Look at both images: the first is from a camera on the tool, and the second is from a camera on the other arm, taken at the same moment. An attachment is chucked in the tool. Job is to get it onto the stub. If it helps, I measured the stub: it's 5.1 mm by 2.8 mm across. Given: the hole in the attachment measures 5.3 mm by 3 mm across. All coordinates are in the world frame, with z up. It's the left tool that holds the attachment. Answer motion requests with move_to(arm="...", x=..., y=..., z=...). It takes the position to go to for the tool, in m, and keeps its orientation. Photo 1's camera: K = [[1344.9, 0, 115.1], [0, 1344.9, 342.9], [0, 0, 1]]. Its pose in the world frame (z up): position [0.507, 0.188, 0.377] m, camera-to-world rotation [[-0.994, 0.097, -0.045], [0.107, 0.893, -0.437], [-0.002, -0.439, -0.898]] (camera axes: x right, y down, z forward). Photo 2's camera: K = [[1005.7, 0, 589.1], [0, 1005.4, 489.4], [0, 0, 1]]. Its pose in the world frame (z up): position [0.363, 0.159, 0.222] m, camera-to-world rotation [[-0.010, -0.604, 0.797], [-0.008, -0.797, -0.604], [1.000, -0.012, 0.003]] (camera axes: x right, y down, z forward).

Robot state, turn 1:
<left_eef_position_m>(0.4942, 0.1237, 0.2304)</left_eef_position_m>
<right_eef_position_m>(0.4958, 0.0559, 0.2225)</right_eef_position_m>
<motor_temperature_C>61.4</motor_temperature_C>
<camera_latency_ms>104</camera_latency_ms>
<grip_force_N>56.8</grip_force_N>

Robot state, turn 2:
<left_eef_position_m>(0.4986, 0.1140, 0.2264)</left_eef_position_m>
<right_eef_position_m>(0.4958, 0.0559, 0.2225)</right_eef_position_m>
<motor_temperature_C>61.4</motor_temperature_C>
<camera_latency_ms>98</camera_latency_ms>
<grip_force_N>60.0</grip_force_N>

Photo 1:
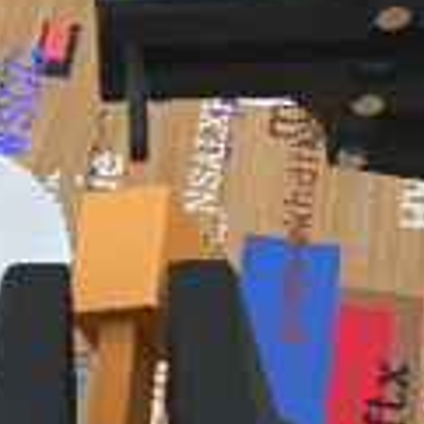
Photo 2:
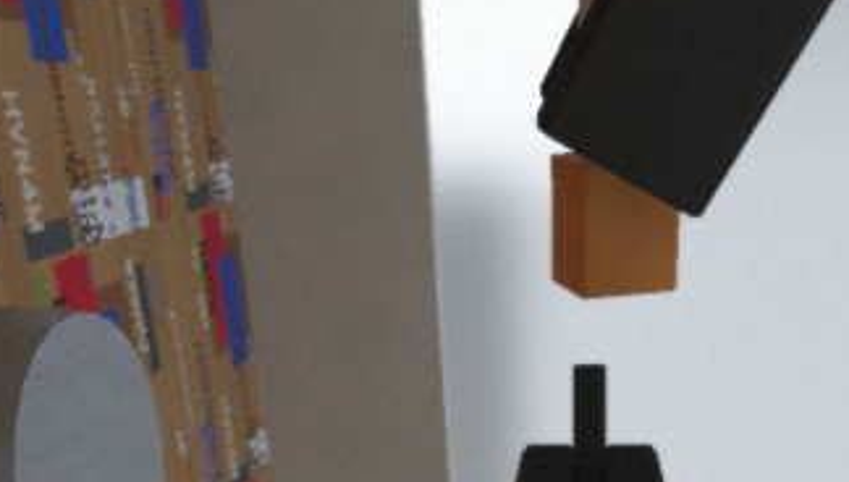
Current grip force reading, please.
60.0 N
